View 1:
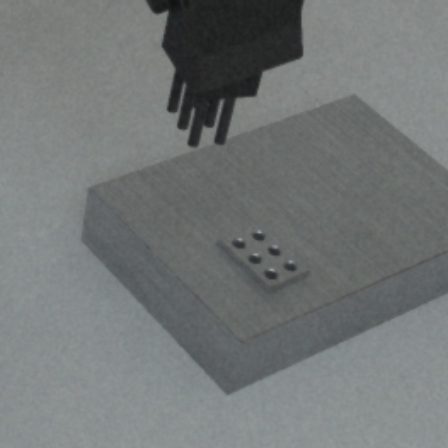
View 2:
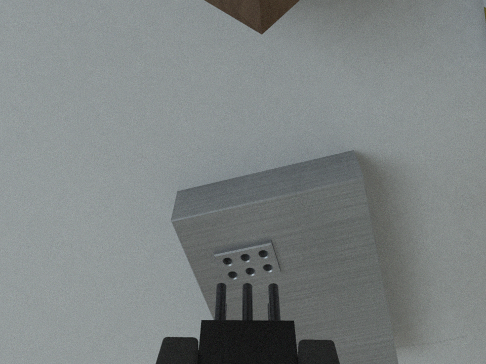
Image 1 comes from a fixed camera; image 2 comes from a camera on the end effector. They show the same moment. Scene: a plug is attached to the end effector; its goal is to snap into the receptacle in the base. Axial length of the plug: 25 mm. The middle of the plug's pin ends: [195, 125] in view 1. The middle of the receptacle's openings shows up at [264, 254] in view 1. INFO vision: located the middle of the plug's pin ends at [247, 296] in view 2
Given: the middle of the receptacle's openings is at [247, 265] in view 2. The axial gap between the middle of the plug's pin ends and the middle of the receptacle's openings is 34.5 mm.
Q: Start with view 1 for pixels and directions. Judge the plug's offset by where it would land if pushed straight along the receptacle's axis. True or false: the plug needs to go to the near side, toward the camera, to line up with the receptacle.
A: False
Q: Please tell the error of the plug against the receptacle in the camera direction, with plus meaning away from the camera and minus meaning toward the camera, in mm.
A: -11.1 mm
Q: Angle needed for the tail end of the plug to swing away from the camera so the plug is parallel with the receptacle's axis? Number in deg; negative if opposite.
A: -1
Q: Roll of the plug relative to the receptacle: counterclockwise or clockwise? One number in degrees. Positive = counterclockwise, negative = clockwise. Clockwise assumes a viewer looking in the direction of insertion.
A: -16
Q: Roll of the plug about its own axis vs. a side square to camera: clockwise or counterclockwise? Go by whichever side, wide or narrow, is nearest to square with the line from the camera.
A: Counterclockwise
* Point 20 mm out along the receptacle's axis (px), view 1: [286, 175]
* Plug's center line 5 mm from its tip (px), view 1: [201, 101]
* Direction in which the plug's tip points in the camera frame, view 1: [-0.15, 0.68, 0.72]
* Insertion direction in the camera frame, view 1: [-0.12, 0.66, 0.74]
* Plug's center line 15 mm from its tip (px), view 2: [247, 358]
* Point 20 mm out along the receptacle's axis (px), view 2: [247, 318]
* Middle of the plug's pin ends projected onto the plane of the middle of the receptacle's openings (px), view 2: [248, 200]
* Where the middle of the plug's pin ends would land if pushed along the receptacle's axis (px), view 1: [166, 269]
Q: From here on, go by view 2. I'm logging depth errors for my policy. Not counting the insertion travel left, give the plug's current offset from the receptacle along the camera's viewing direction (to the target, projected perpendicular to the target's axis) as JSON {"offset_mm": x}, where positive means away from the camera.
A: {"offset_mm": -21.3}
